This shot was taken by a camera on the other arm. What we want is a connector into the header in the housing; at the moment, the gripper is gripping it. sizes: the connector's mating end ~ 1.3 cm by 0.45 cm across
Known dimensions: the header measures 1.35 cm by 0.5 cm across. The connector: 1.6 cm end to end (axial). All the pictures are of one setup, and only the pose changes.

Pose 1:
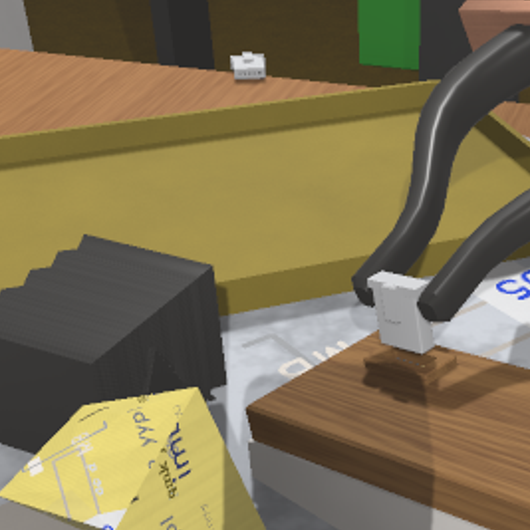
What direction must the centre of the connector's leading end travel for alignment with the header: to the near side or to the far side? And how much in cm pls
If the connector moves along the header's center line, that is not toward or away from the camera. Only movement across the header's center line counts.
0.00 cm

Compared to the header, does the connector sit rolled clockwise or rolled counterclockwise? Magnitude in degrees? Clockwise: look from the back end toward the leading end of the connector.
0 deg

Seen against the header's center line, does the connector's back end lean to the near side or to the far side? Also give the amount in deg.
0 deg

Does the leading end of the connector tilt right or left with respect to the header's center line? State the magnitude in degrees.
0 deg

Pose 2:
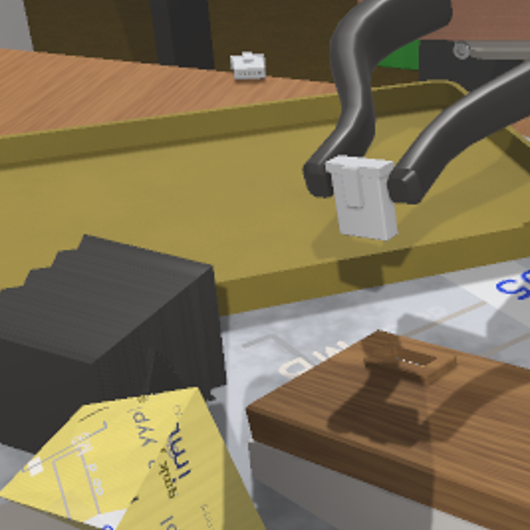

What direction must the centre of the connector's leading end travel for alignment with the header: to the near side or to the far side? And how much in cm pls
Near side, 0.28 cm

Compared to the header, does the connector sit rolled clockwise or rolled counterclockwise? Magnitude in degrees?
Counterclockwise, 6 deg

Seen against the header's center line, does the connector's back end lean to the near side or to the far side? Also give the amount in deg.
0 deg

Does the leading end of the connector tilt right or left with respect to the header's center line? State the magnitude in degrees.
Left, 1 deg

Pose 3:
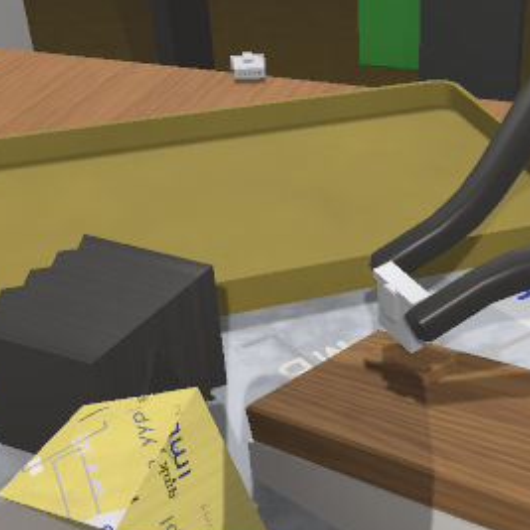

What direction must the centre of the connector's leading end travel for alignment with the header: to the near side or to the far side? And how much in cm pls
Near side, 0.58 cm

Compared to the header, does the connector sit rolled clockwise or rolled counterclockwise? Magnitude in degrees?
Clockwise, 12 deg

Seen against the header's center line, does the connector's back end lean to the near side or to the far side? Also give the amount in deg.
Near side, 19 deg

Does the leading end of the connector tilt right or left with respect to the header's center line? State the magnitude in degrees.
Left, 6 deg

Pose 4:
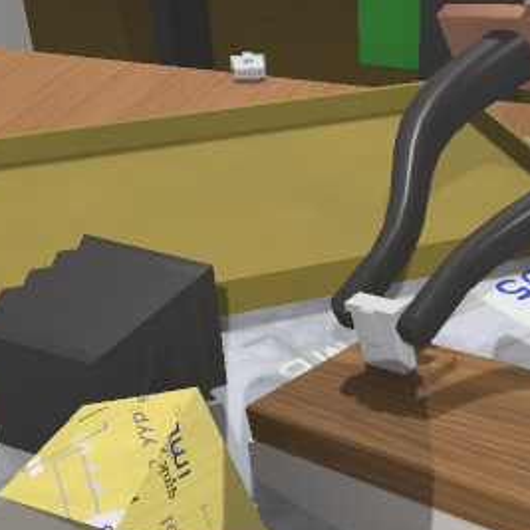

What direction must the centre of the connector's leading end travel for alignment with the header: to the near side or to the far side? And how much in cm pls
Far side, 0.37 cm

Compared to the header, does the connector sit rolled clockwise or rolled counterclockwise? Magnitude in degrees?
0 deg

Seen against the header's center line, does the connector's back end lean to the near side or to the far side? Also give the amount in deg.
Near side, 4 deg

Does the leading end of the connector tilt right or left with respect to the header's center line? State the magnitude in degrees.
Right, 4 deg
